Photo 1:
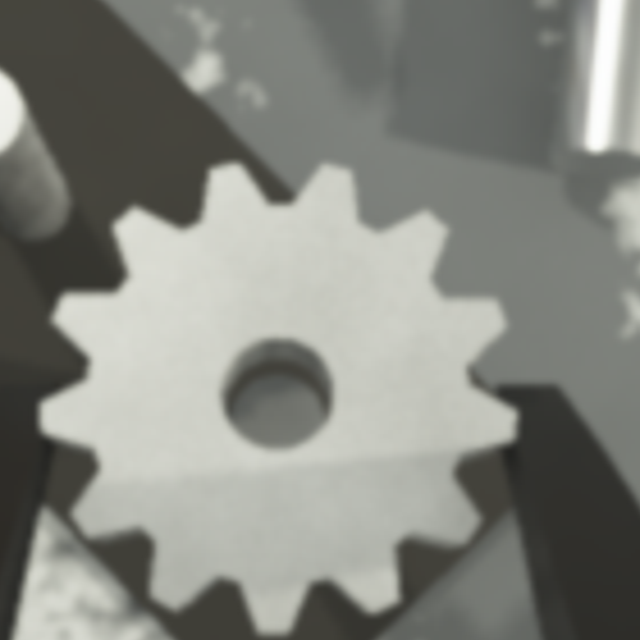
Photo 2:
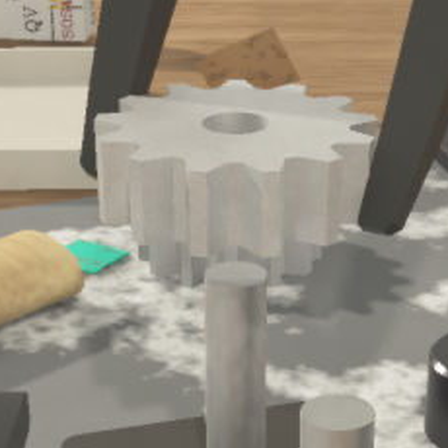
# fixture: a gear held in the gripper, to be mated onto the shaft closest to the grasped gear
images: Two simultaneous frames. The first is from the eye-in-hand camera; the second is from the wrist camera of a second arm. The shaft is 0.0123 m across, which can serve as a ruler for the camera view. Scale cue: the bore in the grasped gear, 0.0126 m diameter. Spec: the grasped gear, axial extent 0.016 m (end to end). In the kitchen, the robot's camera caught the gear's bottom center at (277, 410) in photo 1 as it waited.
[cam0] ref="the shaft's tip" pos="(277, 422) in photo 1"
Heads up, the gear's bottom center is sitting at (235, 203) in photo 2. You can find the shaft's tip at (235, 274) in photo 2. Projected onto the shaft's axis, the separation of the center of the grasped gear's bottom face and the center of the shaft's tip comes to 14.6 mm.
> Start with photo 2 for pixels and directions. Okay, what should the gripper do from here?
It's lined up and straight, so guide it straight on.
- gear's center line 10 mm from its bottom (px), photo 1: (277, 399)
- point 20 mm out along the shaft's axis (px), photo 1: (277, 404)
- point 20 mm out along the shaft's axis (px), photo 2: (235, 176)
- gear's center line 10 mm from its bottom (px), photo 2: (235, 152)
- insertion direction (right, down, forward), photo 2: [0.00, 0.86, 0.52]
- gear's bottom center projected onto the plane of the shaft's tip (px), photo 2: (235, 274)
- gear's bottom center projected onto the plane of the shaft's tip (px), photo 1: (277, 423)
